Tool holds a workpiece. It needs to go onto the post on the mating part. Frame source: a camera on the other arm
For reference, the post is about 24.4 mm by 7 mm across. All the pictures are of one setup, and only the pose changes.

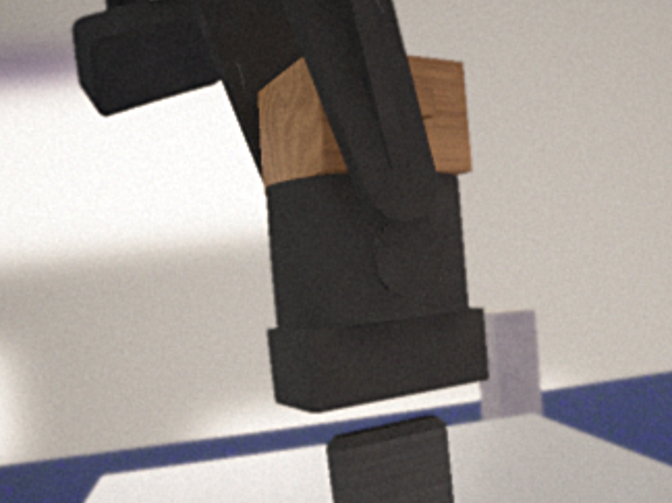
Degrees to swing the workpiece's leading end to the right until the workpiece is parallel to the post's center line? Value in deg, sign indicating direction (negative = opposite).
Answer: 0
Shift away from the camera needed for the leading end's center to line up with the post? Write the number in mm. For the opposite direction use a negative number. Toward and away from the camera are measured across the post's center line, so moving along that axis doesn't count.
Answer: 0.0
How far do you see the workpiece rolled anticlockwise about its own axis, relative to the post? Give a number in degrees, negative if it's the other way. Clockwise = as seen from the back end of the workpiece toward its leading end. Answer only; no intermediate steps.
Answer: 0
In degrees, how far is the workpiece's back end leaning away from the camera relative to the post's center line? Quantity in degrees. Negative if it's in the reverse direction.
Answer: 0
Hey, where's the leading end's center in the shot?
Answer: [383, 391]

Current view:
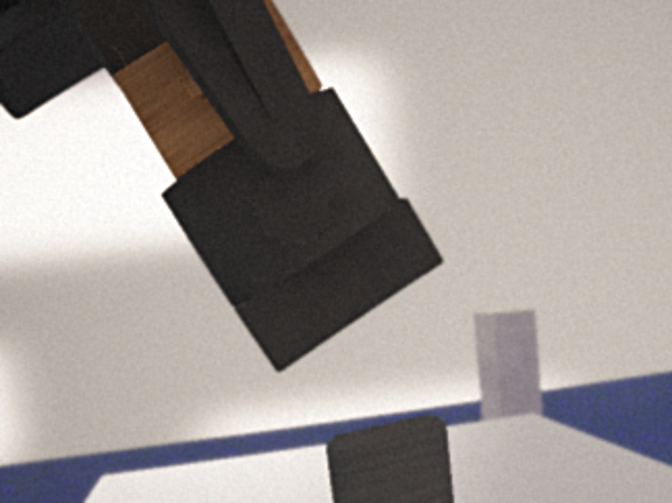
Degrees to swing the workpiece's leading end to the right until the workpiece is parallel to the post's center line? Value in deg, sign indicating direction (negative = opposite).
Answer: -26
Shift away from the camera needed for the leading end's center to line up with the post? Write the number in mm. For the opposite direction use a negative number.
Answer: -6.4
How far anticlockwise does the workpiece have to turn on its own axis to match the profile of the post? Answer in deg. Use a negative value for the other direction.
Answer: +19
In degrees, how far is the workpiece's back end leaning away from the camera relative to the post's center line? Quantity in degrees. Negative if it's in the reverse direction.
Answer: -11
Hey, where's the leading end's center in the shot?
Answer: [353, 310]

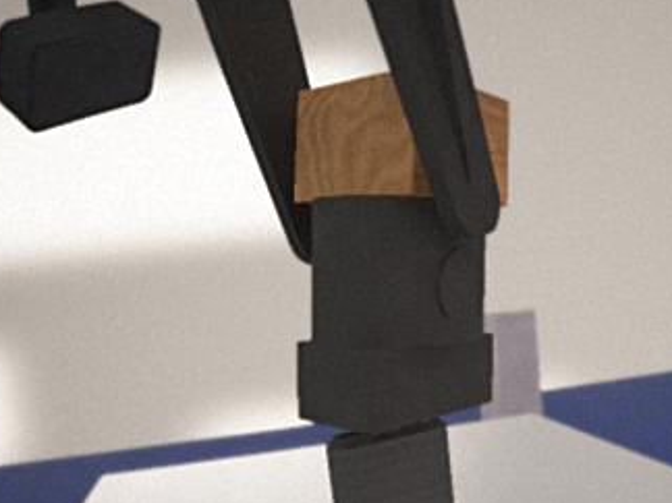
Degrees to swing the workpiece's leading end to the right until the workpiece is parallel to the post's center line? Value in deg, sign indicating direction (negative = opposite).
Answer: +6
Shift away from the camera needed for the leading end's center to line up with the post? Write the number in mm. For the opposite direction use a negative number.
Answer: -1.5
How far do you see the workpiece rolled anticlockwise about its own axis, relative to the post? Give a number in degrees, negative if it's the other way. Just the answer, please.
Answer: +19
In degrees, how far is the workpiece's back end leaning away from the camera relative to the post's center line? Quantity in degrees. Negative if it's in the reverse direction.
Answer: -1
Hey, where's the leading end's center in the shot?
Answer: [400, 410]

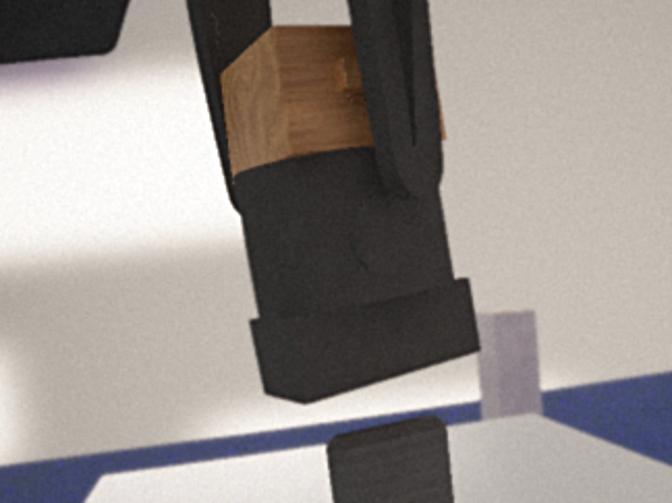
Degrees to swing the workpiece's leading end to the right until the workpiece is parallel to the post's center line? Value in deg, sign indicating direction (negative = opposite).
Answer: -5
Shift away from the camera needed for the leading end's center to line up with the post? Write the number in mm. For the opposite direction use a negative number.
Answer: +2.6
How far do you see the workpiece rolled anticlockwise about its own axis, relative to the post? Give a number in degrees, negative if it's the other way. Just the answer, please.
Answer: +1
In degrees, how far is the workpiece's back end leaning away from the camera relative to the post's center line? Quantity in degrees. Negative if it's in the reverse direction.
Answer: -3
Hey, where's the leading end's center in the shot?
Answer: [373, 372]
